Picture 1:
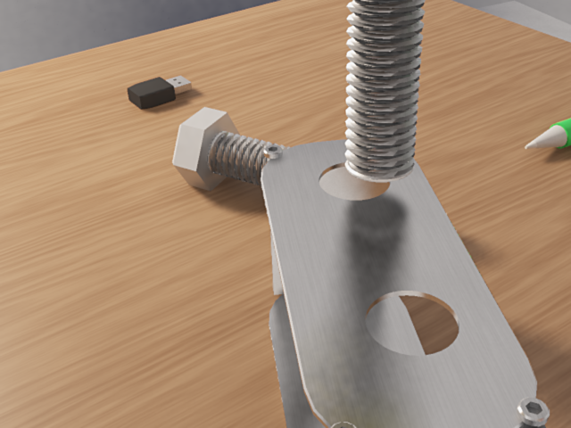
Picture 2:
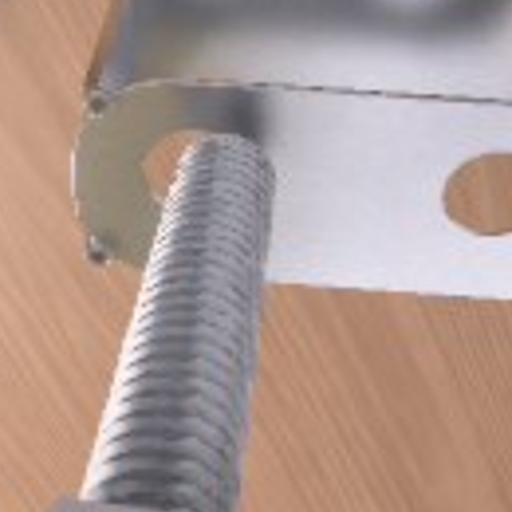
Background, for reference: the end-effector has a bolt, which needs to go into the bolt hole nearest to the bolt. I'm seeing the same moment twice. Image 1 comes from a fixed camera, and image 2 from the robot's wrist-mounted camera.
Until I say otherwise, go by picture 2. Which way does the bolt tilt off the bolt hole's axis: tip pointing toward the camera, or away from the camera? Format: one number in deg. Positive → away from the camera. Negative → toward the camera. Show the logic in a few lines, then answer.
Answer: Tip at (226, 175)
50 mm back along its center line: (187, 368)
If it were straight, that would be at (216, 374)
The difference has a component of 2.9 px toward the camera
At about 4.96 px/mm, that's 2.9 / 4.96 = 0.6 mm
Its rear end leans asin(0.6 / 50) = 1° that way, so its tip points away from the camera
=> 1

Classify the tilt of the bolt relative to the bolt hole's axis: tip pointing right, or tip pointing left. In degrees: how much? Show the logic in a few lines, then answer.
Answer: Tip at (226, 175)
50 mm back along its center line: (187, 368)
If it were straight, that would be at (216, 374)
The difference has a component of 30.3 px left
At about 6.82 px/mm, that's 30.3 / 6.82 = 4.4 mm
Its rear end leans asin(4.4 / 50) = 5° that way, so its tip points right
=> Right, 5°

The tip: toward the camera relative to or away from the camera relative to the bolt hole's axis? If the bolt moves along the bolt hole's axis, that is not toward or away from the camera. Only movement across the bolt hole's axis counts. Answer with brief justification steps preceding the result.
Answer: Picture 2: tip at (226, 175), bolt hole at (195, 174)
Picture 1: tip at (379, 167), bolt hole at (354, 180)
Let g be the gap along the axis, d the offset away from picture 2's camera, and s the offset to the right in picture 2
s ≈ 6.3 mm
In picture 2 it looks -0.4 mm out along the axis: 0.58 g + 0.81 d - 0.02 s = -0.4
In picture 1 it looks 3.8 mm out along the axis: 0.84 g - 0.12 d - 0.52 s = 3.8
Solving: g = 7.6 mm, d = -5.8 mm
=> Toward

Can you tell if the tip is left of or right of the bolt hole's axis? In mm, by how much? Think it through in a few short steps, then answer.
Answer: Tip at (226, 175), bolt hole at (195, 174)
Gap along the axis ≈ 7.6 mm
Pushed straight in, it lands at (227, 153)
Its miss has a component of 30.9 px right
Scale that way ≈ 4.92 px/mm
Offset = 30.9 / 4.92 = 6.3 mm
=> Right, 6.3 mm

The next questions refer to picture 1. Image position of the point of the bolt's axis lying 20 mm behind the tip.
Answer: (382, 101)

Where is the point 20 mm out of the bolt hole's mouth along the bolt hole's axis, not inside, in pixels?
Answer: (356, 120)

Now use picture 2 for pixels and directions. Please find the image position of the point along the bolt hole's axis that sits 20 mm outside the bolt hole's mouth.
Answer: (188, 237)

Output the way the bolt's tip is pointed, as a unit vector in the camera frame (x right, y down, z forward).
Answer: [0.14, -0.43, 0.89]

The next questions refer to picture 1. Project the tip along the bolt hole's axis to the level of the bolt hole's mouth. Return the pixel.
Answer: (378, 189)
